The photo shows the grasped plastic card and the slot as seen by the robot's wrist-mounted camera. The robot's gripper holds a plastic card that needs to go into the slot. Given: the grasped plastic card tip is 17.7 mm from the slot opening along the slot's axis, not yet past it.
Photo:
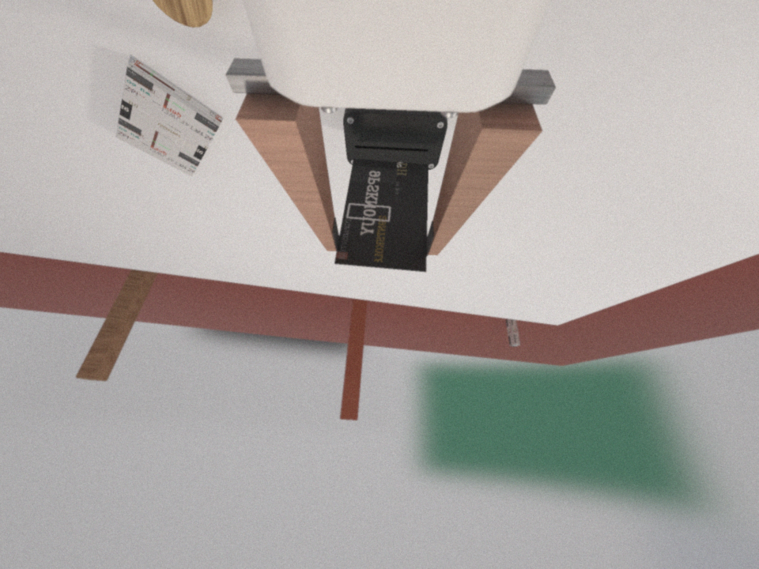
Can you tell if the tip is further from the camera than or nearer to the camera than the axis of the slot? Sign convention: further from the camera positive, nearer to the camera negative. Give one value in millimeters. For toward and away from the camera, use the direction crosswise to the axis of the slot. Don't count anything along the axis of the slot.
-3.1
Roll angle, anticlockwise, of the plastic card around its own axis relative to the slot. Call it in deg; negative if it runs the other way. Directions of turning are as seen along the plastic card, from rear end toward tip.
0
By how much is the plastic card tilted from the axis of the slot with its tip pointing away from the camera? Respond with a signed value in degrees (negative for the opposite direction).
-1
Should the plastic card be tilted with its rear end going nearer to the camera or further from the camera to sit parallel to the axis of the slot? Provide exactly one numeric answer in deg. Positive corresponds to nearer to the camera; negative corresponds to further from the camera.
1
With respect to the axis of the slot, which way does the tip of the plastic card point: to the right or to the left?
Right
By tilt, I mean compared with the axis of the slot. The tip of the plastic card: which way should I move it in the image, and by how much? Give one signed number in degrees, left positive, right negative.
2°
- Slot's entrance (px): x=391, y=148
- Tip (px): x=390, y=161
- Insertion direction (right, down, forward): [0.06, -0.89, 0.45]
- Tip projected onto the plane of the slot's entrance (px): x=391, y=145
